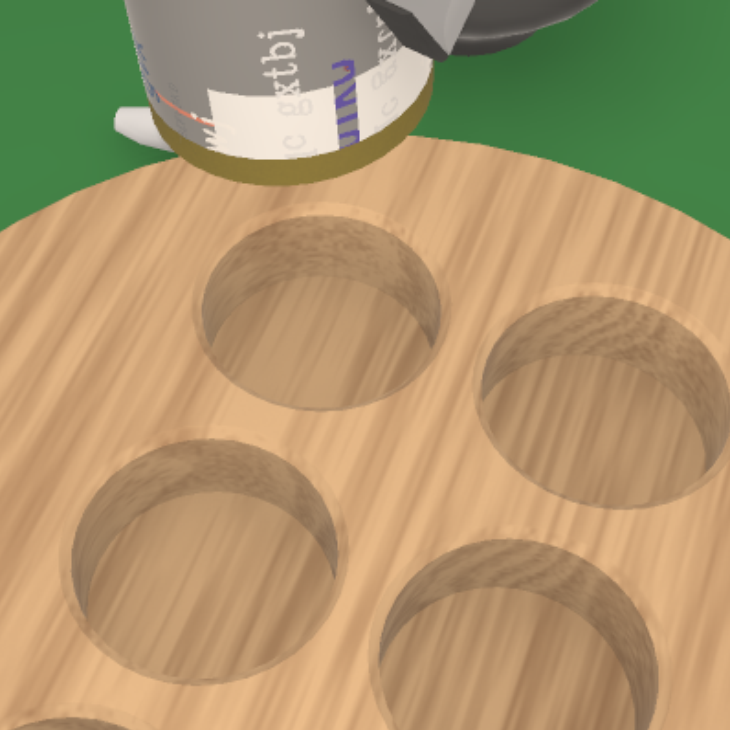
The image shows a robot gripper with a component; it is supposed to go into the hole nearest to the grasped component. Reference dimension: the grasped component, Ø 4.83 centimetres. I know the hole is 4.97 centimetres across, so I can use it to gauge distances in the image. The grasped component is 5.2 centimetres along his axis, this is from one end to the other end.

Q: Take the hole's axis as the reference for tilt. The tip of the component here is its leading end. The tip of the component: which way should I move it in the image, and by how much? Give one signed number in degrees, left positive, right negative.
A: 5°

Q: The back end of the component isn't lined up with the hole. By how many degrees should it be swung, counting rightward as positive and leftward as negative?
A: +5°

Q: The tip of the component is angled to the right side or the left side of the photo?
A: It is angled to the right side.

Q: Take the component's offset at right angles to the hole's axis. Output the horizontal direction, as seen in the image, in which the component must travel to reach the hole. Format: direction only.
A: right

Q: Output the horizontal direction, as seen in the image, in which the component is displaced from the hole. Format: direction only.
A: left

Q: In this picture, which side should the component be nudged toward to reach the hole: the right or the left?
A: It should be nudged toward the right.

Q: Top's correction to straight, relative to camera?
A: 3° toward the camera.
